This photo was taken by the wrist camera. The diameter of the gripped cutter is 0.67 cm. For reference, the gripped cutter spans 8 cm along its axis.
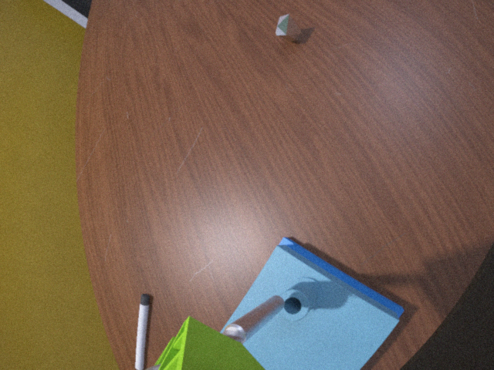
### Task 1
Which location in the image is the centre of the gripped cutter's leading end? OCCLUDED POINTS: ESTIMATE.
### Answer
[277, 302]

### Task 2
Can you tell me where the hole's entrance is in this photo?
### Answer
[292, 305]

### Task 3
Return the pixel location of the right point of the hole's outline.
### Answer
[301, 306]

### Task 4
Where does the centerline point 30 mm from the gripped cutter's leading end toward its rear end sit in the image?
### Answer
[243, 328]

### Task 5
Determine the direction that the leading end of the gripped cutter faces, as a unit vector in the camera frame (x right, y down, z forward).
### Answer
[0.42, 0.20, 0.89]

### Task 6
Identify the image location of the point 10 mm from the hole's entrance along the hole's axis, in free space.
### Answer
[285, 312]

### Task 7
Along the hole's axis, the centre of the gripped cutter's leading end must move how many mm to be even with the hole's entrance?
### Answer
8 mm

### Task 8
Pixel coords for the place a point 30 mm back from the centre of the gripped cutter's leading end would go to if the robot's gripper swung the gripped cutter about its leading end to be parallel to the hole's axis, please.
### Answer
[242, 325]

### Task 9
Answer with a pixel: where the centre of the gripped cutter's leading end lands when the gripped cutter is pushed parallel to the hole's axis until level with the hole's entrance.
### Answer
[283, 298]

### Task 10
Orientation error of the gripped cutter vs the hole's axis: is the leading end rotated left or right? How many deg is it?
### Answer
Left, 1 deg

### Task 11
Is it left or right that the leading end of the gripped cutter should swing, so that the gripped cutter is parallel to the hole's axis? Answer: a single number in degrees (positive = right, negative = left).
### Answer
1

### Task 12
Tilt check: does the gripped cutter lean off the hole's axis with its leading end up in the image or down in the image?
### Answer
Up

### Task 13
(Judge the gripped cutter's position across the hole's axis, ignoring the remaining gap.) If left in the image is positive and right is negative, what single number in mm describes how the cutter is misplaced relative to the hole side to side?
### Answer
+4 mm

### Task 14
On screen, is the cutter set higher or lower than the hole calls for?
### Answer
higher

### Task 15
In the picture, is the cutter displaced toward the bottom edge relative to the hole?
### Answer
No
